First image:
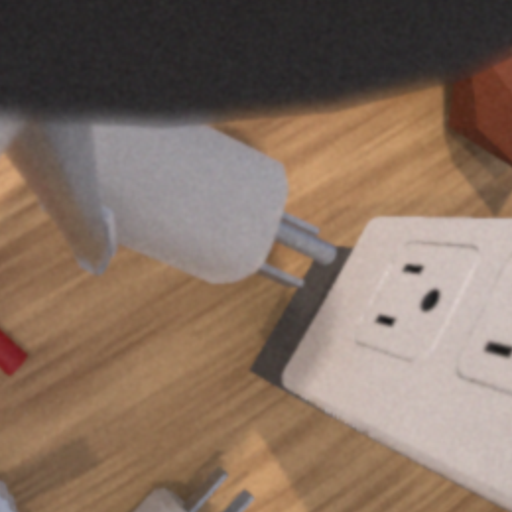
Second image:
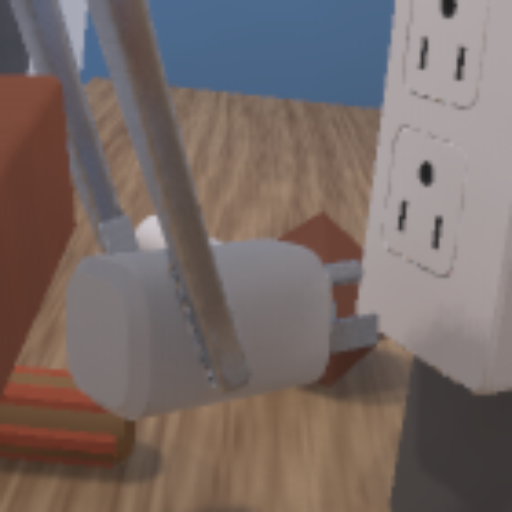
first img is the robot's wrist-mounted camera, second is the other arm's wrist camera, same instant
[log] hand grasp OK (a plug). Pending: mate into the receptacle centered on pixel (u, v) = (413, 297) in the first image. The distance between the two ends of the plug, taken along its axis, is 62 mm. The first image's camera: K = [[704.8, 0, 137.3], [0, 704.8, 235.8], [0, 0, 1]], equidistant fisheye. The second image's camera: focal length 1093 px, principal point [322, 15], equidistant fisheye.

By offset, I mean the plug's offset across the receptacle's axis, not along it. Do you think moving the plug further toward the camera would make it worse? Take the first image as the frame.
No

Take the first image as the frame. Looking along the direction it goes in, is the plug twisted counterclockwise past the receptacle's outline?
Yes.

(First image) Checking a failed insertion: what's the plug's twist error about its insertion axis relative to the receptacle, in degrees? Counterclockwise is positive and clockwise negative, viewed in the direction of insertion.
9°

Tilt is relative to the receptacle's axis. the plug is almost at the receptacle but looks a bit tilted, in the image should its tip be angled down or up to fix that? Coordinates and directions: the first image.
its tip should be angled down.

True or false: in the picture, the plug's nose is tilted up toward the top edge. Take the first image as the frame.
True
